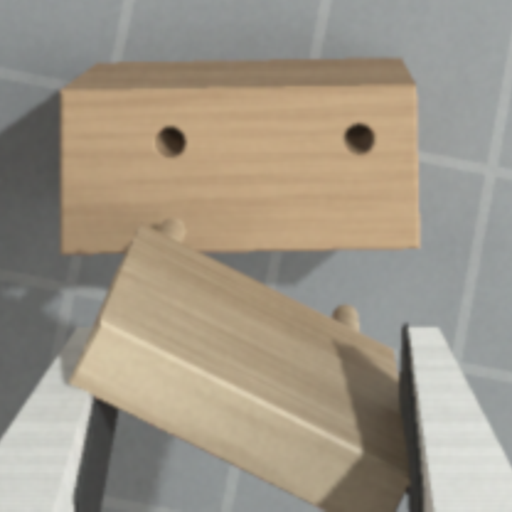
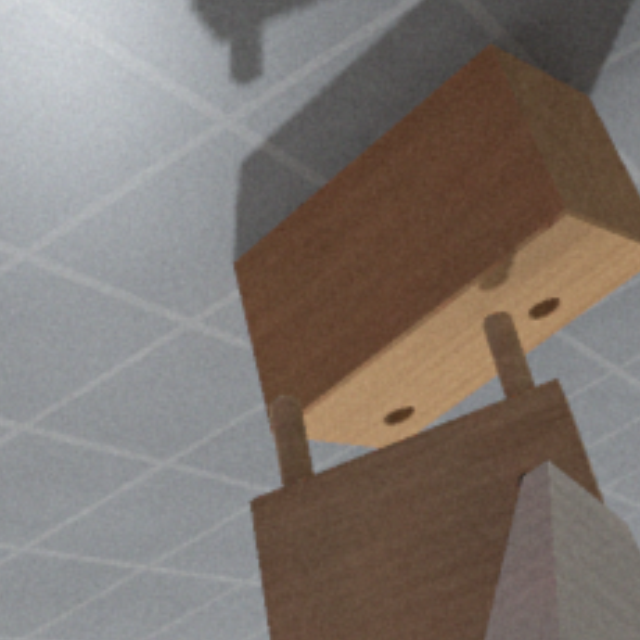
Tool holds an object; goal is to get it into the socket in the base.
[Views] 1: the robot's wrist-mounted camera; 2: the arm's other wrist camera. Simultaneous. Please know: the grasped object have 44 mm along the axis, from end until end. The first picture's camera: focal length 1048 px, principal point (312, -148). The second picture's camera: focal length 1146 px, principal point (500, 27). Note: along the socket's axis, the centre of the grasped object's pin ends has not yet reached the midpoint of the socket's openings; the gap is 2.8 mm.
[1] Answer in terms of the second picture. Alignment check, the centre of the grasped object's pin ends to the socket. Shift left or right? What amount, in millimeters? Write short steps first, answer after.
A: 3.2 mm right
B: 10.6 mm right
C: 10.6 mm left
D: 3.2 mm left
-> Leading end at (390, 358), socket at (470, 364)
Gap along the axis ≈ 2.8 mm
Pushed straight in, it lands at (384, 341)
Its miss has a component of 74.2 px left
Scale that way ≈ 7.02 px/mm
Offset = 74.2 / 7.02 = 10.6 mm
Answer: B

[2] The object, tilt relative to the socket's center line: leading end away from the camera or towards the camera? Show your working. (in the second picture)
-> If it were straight, the object would be seen about 65° from end-on
It's seen about 62° from end-on
Its back end leans 65 - 62 = 3° towards the camera, so its leading end points away from the camera
Answer: away

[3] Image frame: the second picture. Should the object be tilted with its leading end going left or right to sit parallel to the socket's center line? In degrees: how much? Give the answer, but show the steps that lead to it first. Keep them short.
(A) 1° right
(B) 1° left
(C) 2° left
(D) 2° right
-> Leading end at (390, 358)
30 mm back along its center line: (446, 581)
If it were straight, that would be at (459, 580)
The difference has a component of 11.4 px left
At about 8.54 px/mm, that's 11.4 / 8.54 = 1.3 mm
Its back end leans asin(1.3 / 30) = 2° that way, so its leading end points right
Answer: C

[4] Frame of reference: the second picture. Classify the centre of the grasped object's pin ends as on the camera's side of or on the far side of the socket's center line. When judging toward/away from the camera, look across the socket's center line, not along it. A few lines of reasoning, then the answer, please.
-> The second picture: leading end at (390, 358), socket at (470, 364)
The first picture: leading end at (258, 272), socket at (264, 140)
Let g be the gap along the axis, d the offset away from the second picture's camera, and s the offset to the right in the second picture
s ≈ -10.6 mm
In the second picture it looks -4.5 mm out along the axis: 0.91 g + 0.4 d + 0.01 s = -4.5
In the first picture it looks 20.0 mm out along the axis: 0.22 g - 0.91 d - 0.36 s = 20.0
Solving: g = 2.7 mm, d = -17.1 mm
Answer: camera's side

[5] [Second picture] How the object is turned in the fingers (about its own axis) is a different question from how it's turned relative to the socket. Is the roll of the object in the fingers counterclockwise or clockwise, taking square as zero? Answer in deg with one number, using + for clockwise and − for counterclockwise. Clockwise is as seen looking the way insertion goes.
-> 27

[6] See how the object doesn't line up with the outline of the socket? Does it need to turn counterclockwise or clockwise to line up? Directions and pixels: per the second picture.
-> counterclockwise

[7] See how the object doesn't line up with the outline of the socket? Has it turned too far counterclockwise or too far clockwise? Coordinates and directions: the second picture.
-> clockwise

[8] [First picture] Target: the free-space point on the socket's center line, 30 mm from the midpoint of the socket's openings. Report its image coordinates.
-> (253, 191)

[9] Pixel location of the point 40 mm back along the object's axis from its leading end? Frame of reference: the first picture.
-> (243, 412)

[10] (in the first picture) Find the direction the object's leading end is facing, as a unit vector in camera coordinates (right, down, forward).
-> [-0.01, -0.02, 1.00]

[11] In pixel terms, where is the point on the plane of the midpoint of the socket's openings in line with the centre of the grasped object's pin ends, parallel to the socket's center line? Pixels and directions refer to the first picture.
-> (259, 266)

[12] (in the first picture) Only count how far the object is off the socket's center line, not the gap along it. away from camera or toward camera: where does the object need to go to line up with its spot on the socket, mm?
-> toward camera, 20.0 mm

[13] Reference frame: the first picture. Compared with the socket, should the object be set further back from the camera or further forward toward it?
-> Further forward
